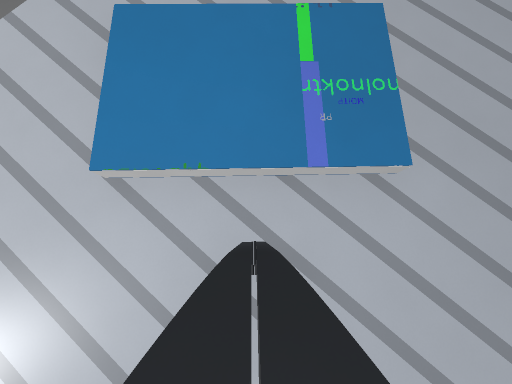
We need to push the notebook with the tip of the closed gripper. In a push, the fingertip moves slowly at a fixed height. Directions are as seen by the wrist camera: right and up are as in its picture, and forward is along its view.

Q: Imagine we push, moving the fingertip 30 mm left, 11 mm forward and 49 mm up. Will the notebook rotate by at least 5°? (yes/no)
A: yes

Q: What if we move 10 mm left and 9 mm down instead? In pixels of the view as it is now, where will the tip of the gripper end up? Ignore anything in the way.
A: (231, 264)
